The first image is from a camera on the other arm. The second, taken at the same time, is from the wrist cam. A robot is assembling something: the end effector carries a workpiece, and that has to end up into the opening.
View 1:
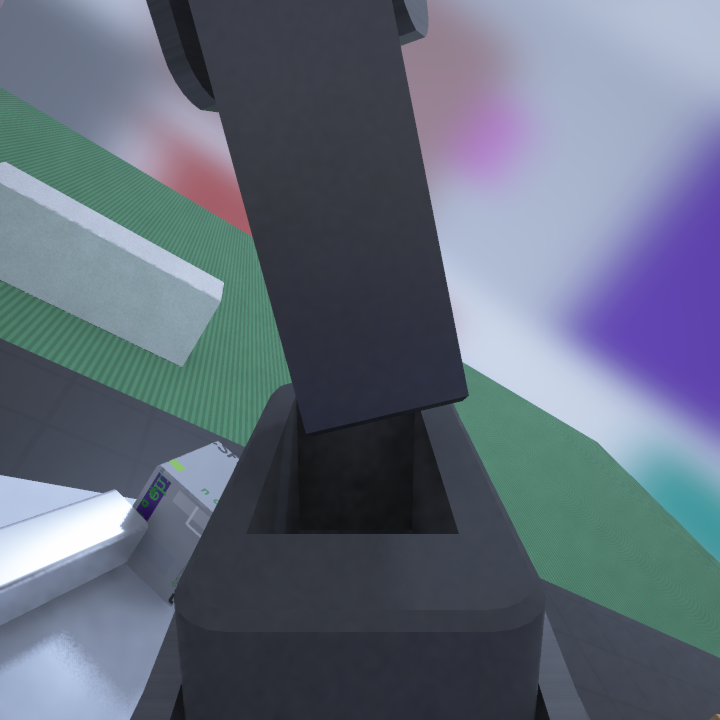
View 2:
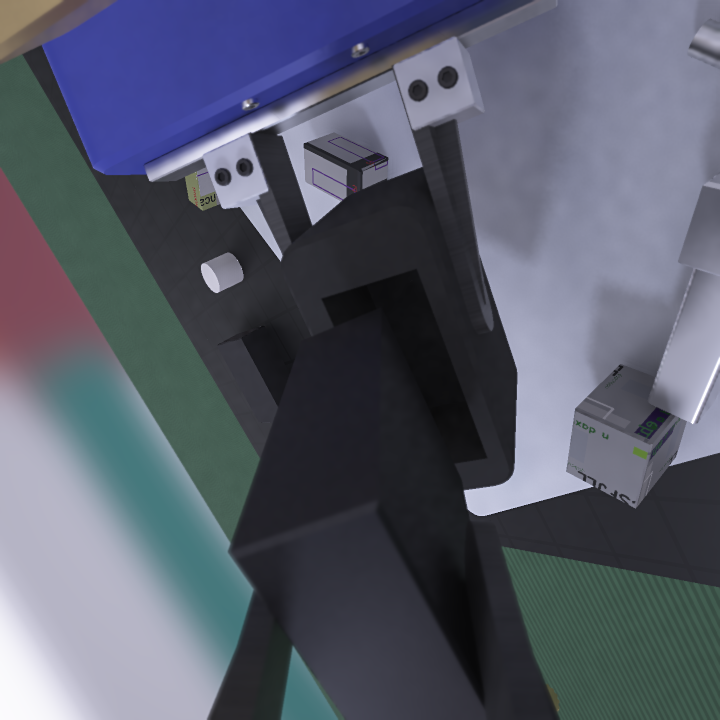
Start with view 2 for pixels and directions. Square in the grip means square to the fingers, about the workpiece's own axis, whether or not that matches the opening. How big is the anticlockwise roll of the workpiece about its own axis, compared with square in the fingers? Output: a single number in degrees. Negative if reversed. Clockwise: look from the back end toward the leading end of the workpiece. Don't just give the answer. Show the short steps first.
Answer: Across its leading end, its midline runs from [350, 425] to [421, 398]
Square in the fingers, that would run from [347, 411] to [423, 412]
So it's rolled about 24° anticlockwise
=> 24
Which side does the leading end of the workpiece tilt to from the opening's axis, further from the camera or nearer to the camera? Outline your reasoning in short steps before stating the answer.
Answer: If it were straight, the workpiece would be seen about 36° from end-on
It's seen about 29° from end-on
Its back end leans 36 - 29 = 7° nearer to the camera, so its leading end points further from the camera
=> Further
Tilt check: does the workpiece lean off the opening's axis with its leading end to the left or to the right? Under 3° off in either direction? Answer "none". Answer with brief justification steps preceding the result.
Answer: Leading end at [385, 411]
50 mm back along its center line: [386, 538]
If it were straight, that would be at [333, 548]
The difference has a component of 45.9 px to the right
At about 5.08 px/mm, that's 45.9 / 5.08 = 9.0 mm
Its back end leans asin(9.0 / 50) = 10° that way, so its leading end points to the left
=> Left
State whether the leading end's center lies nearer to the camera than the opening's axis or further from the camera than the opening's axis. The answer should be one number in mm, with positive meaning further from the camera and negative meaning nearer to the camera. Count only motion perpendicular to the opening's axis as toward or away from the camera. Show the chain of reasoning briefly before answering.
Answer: View 2: leading end at [385, 411], opening at [407, 381]
View 1: leading end at [374, 369], opening at [354, 444]
Let g be the gap along the axis, d the offset away from view 2's camera, and s the offset to the right in view 2
s ≈ -2.8 mm
In view 2 it looks 10.0 mm out along the axis: 0.53 g + 0.85 d + 0.01 s = 10.0
In view 1 it looks 13.7 mm out along the axis: 0.92 g + 0.3 d + 0.24 s = 13.7
Solving: g = 14.8 mm, d = 2.6 mm
=> 2.6
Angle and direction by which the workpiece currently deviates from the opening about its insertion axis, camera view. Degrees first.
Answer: 3° counterclockwise
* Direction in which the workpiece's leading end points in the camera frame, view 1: [0.23, 0.95, 0.24]
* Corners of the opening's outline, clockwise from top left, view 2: [321, 298], [416, 268], [487, 458], [399, 472]
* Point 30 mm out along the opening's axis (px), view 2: [385, 441]
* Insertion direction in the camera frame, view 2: [0.25, -0.47, 0.85]
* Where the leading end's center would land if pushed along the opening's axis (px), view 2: [396, 384]
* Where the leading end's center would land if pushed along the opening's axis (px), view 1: [374, 443]
